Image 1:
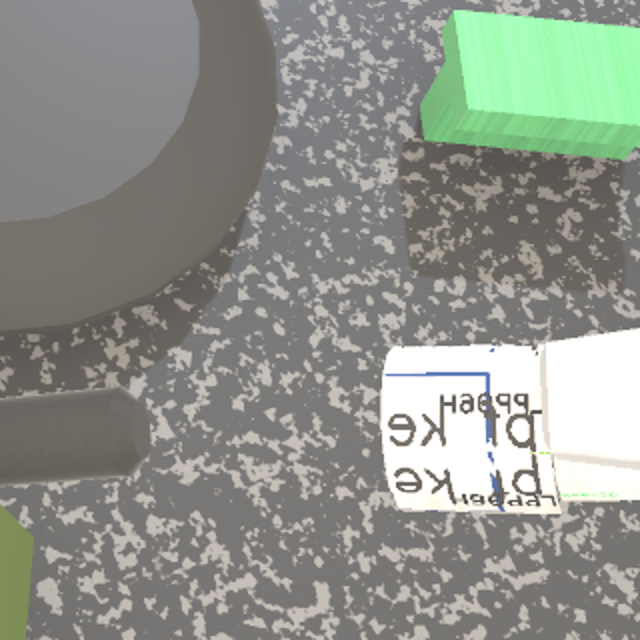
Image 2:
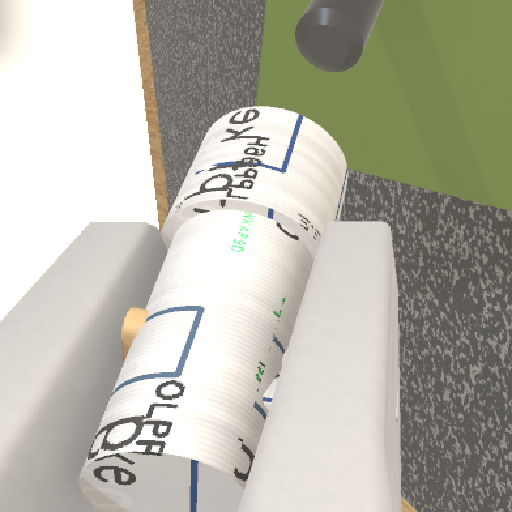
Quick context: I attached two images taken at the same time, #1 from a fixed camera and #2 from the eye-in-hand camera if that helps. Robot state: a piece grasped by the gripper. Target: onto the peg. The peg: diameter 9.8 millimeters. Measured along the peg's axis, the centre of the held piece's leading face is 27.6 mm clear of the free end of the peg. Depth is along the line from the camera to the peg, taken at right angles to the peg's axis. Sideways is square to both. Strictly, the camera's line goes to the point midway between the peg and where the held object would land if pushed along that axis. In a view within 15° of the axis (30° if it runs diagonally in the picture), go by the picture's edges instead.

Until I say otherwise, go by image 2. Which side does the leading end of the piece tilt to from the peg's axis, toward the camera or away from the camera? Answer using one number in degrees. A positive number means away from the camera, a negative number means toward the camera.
-3
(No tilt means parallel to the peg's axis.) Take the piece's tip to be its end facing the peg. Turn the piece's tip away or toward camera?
away
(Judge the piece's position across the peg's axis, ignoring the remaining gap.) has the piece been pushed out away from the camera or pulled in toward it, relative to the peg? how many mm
pushed out away from the camera, 2 mm
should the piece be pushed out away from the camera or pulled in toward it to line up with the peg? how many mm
pulled in toward the camera, 2 mm
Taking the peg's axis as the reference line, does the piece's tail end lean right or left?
Right
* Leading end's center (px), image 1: (397, 427)
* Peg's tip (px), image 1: (140, 429)
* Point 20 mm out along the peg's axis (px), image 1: (322, 413)
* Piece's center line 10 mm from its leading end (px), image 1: (499, 428)
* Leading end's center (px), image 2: (276, 165)
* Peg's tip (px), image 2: (326, 45)
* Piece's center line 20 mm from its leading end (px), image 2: (233, 294)
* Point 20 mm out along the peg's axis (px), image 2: (290, 116)
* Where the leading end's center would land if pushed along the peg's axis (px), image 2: (328, 59)
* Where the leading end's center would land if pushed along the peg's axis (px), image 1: (141, 449)
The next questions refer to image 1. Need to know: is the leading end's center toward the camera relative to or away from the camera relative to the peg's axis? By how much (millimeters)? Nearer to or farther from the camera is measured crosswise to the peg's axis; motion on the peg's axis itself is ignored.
0 mm
